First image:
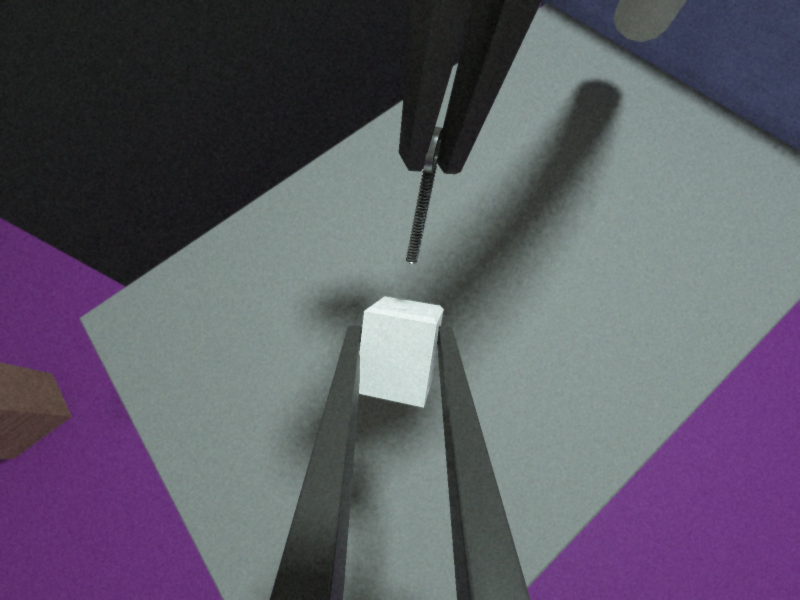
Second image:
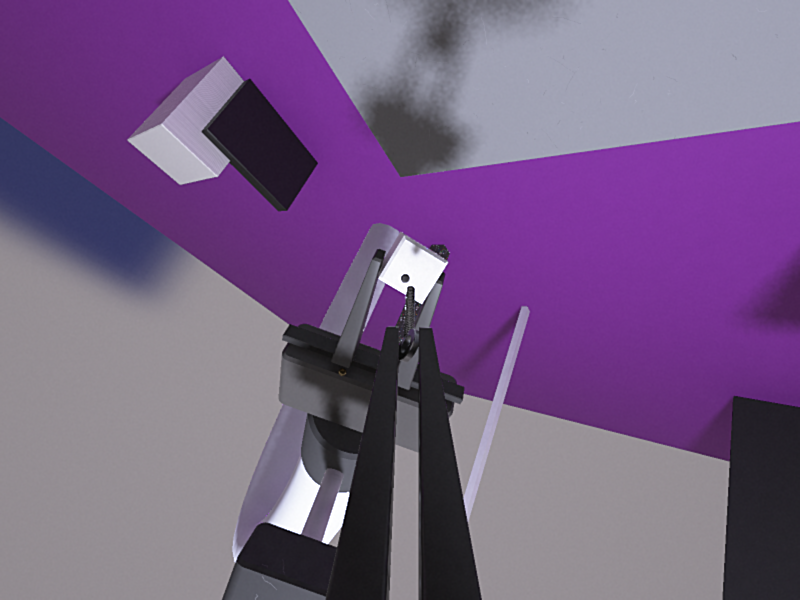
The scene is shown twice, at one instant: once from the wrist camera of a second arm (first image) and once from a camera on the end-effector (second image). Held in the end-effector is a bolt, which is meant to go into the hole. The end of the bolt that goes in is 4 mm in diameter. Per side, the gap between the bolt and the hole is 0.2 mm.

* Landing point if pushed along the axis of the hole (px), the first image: [404, 310]
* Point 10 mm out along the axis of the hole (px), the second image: [407, 282]

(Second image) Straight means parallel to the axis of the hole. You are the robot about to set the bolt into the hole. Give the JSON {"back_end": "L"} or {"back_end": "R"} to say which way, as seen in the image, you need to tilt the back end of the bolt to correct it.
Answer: {"back_end": "R"}

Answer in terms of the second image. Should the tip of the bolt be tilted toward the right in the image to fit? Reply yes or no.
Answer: no
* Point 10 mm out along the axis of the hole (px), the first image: [404, 279]
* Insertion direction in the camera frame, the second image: [-0.06, -0.23, 0.97]
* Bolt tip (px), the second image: [410, 289]
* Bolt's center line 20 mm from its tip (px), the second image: [409, 317]
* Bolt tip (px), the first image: [411, 261]
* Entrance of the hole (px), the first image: [400, 308]
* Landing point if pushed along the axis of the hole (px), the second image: [407, 282]
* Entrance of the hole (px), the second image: [405, 278]
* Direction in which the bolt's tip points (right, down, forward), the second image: [0.04, -0.58, 0.81]
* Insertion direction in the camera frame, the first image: [-0.13, 0.97, 0.21]

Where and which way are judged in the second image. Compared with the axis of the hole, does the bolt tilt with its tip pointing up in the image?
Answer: Yes

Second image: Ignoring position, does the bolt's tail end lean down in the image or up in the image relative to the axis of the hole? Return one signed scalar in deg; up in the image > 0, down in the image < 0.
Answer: -22

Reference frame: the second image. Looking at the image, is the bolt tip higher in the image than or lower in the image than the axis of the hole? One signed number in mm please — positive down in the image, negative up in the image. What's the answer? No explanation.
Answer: 1.8
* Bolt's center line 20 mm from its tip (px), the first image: [422, 203]
